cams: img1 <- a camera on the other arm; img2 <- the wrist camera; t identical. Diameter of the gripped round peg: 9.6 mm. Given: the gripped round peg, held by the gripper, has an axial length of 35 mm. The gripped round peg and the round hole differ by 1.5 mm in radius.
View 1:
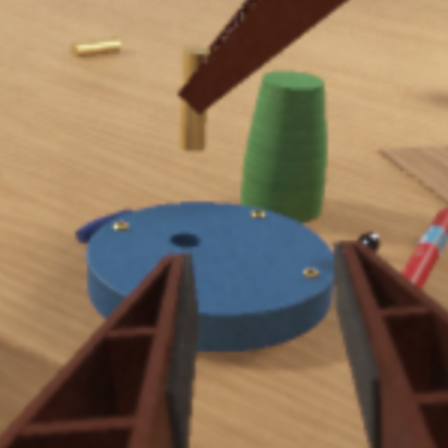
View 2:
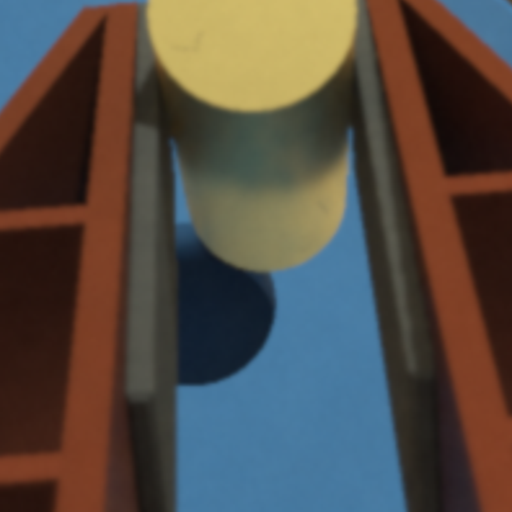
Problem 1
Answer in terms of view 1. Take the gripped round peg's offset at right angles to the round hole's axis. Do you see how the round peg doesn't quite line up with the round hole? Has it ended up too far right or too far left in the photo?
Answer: It's ended up too far right.
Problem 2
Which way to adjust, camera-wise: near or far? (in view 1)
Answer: Near.
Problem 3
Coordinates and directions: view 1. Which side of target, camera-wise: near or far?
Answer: Far.
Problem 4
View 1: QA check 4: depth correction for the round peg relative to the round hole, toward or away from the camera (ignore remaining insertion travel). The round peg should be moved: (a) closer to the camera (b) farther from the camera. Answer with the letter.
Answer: a
